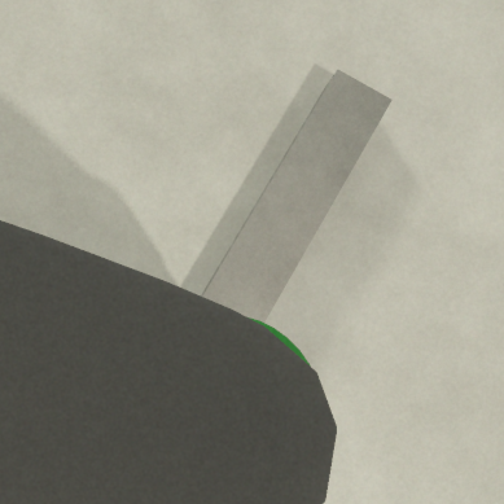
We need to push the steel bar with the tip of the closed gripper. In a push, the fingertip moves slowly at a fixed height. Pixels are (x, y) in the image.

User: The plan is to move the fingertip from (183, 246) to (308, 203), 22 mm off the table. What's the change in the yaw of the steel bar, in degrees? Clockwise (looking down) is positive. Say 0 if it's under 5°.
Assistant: 0
